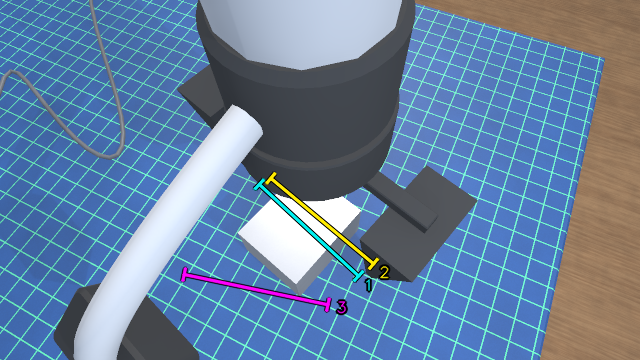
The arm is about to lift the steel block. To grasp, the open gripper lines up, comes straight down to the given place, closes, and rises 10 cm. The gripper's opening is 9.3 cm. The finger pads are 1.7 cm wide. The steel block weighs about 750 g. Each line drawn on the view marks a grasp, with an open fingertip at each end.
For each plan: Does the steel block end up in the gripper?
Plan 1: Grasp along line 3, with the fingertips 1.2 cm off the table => No.
